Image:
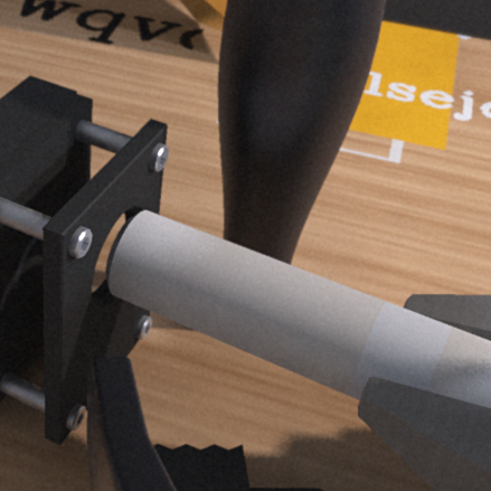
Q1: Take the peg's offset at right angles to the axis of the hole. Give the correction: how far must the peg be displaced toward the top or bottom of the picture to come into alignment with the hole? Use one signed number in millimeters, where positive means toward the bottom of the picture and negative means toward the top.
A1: +2 mm
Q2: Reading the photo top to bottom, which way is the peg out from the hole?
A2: Toward the top
